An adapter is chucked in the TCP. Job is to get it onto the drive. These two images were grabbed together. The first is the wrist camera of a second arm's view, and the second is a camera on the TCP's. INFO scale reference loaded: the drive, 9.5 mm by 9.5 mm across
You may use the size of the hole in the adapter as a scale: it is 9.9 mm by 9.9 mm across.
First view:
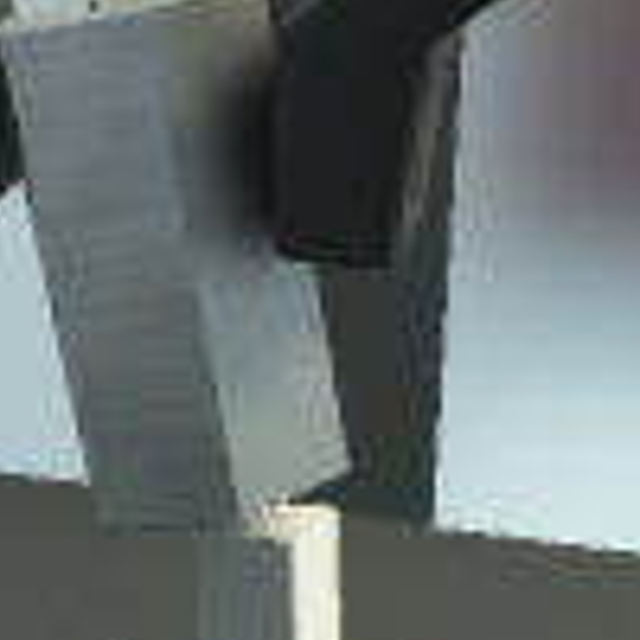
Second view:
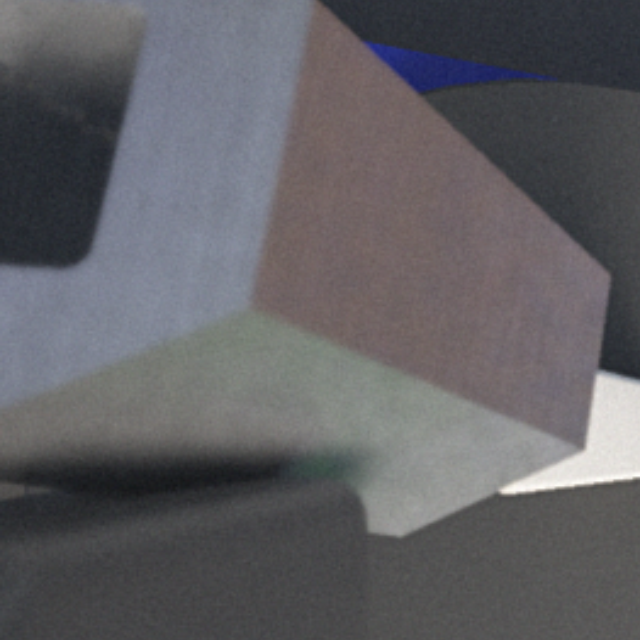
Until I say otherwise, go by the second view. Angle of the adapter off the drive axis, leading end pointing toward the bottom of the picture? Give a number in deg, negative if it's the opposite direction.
7
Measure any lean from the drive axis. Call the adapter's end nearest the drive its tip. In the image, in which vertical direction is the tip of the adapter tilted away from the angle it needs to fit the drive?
Down
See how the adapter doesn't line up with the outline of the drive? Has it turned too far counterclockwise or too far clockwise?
counterclockwise
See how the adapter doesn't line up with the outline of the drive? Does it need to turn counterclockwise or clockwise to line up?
clockwise
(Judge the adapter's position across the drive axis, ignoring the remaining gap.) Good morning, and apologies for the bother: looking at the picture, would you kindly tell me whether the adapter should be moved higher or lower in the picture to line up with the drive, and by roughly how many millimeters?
Lower, by 4 mm
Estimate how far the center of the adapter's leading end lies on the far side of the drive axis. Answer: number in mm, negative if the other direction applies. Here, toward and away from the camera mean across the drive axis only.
1
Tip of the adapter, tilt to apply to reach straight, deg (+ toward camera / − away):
-5°
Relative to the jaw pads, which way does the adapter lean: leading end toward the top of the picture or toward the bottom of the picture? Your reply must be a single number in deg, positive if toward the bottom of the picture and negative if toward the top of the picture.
14
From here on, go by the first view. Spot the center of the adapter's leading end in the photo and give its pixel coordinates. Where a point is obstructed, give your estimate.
(216, 483)
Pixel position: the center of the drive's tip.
(263, 519)
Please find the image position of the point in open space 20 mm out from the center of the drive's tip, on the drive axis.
(254, 282)
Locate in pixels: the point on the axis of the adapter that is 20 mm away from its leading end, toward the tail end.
(170, 250)
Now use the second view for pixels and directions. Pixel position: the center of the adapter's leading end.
(435, 353)
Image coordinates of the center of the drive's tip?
(457, 413)
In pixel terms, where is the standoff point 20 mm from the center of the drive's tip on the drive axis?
(329, 403)
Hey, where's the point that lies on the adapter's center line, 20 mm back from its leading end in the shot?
(270, 272)
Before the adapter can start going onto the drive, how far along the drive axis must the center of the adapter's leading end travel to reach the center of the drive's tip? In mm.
3 mm
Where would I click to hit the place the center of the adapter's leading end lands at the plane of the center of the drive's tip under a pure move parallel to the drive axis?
(451, 356)
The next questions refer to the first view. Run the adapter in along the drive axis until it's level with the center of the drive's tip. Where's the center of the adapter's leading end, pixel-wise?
(218, 519)
